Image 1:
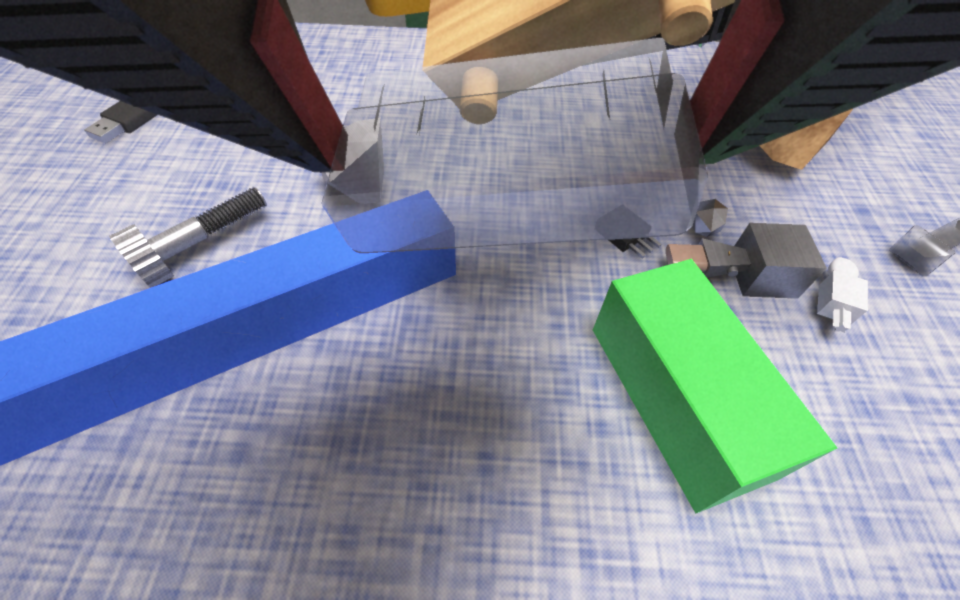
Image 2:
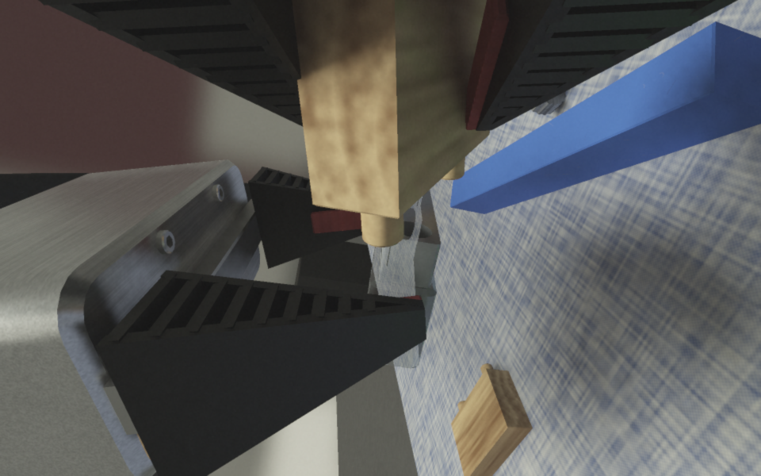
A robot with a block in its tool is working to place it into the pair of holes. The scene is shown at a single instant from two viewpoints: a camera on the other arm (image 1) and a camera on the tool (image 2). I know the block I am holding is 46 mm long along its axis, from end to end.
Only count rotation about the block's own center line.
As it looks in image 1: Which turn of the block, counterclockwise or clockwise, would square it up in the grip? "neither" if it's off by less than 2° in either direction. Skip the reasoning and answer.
clockwise

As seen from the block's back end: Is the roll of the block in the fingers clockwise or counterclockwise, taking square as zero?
clockwise

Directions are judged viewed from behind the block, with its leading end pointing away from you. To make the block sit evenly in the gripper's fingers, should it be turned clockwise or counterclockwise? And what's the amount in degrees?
counterclockwise, 23°

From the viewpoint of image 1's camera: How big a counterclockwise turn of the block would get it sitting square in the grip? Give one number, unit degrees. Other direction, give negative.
-23
